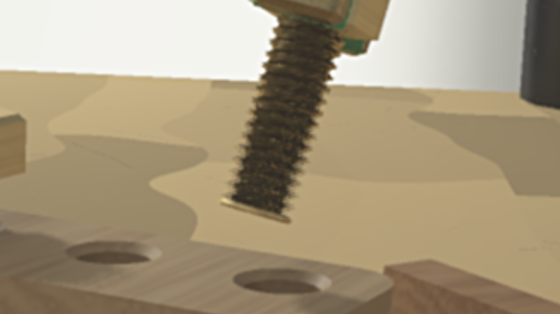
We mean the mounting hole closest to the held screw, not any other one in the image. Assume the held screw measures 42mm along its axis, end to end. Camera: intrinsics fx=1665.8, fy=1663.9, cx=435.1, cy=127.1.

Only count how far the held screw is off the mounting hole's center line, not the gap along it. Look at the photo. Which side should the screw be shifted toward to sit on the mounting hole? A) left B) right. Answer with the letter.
B
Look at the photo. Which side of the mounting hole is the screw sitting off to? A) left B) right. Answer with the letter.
A
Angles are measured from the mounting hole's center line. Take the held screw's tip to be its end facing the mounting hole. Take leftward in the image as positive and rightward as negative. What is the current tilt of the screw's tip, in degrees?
14°
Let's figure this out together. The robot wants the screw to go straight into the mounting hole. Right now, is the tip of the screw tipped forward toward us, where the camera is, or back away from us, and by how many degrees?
Forward toward us, 14 degrees.
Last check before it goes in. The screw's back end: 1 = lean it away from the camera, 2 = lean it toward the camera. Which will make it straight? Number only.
2
